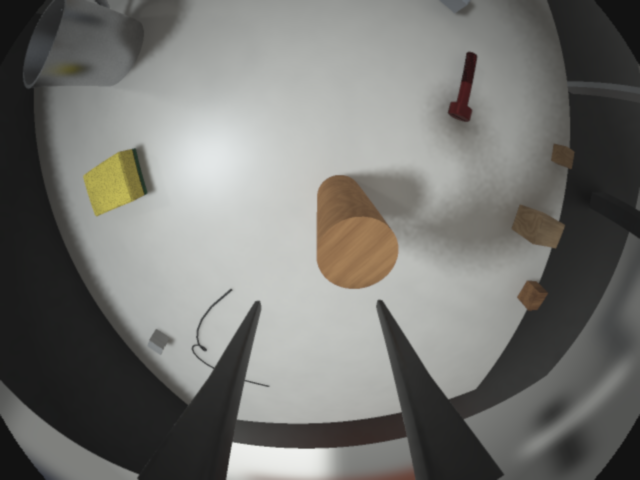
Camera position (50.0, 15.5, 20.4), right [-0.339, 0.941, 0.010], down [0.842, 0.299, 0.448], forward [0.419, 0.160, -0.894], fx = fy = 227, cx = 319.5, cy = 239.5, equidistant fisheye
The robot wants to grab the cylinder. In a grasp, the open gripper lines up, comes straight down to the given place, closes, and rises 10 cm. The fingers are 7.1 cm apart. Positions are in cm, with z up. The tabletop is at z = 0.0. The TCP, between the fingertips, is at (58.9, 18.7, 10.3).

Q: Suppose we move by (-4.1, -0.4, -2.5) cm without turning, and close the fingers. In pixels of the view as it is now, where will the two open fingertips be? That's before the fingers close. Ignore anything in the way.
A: (277, 228) and (390, 227)

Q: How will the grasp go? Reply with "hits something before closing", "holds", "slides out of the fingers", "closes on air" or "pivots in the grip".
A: holds

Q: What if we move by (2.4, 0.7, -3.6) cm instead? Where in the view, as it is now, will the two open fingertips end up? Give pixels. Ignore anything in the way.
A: (272, 296) and (360, 296)

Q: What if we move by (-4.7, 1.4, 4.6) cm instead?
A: (301, 312) and (479, 298)

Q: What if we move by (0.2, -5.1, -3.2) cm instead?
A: (205, 255) and (298, 256)

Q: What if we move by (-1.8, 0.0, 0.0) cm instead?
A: (267, 282) and (390, 280)

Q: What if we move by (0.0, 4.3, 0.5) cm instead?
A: (327, 327) and (430, 319)

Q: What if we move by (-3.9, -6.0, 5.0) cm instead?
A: (115, 269) and (290, 279)

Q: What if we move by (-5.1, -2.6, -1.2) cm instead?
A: (239, 208) and (370, 207)
